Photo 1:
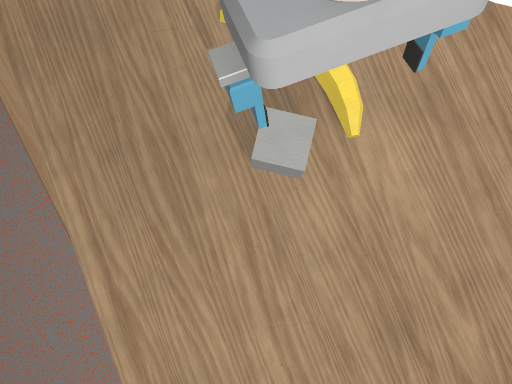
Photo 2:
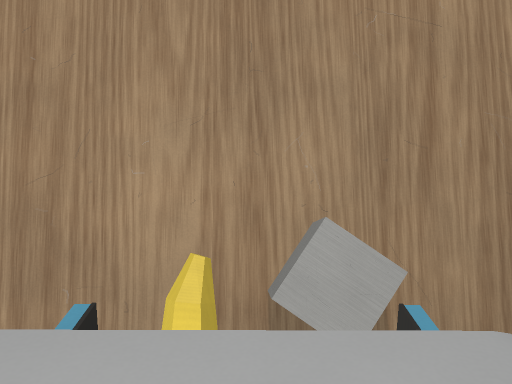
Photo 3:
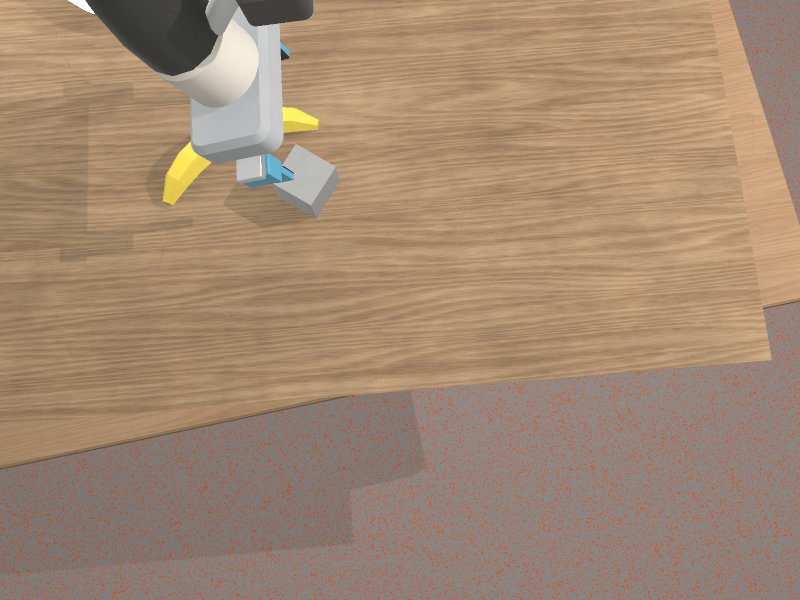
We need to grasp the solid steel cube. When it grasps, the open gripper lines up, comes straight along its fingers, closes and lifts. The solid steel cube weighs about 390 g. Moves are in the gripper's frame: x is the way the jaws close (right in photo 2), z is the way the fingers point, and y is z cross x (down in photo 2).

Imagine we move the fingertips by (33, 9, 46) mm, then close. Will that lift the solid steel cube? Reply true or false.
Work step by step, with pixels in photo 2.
Open fingertips: (218, 286) and (442, 287)
Their height above the table: 22 mm
Way in: clear.
The fingers overlap it by 18 mm from their tips.
Width at the pads: 50 mm
Once gripped, the pads press on it about 10° from head-on.
Weight: about 390 g
Center of mass: (331, 282)
The pads can hold that.
Answer: true

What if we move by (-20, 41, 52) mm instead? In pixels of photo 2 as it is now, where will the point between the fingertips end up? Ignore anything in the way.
(201, 350)

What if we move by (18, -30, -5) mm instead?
(314, 234)

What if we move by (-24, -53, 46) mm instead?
(185, 132)

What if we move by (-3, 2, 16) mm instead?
(238, 305)

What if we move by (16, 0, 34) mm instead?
(290, 279)
